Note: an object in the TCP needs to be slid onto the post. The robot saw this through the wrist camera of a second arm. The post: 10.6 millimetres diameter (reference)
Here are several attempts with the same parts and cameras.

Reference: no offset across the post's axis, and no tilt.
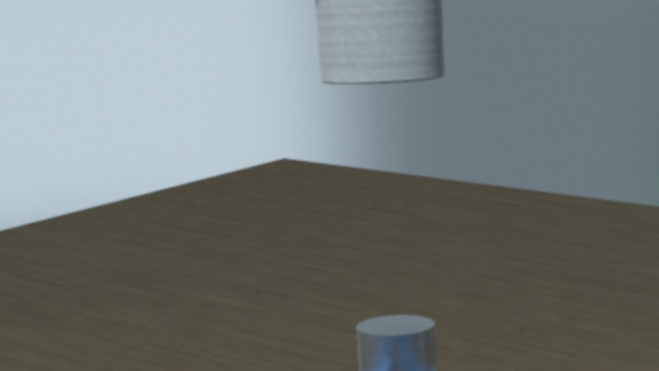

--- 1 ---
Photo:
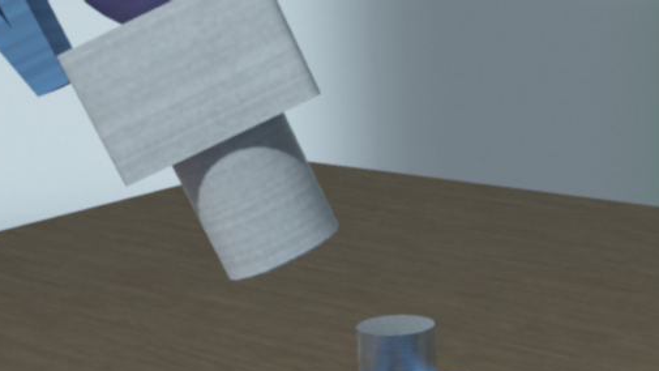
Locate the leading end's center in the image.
(284, 253)

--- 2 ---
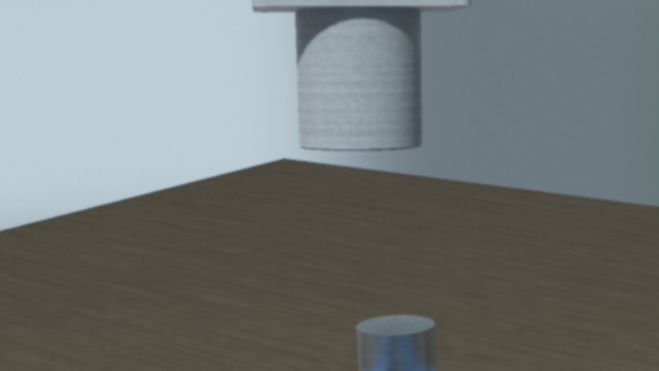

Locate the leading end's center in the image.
(360, 147)

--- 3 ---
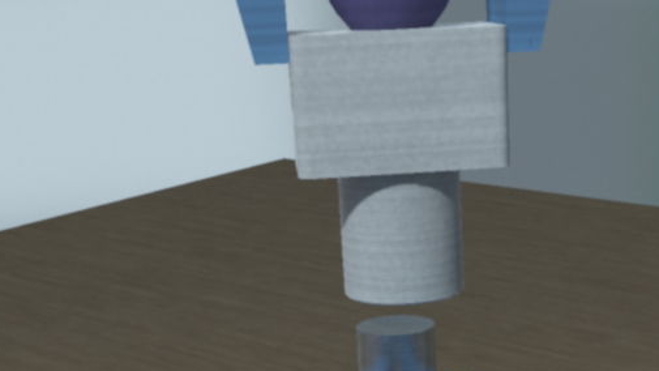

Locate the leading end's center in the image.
(404, 291)
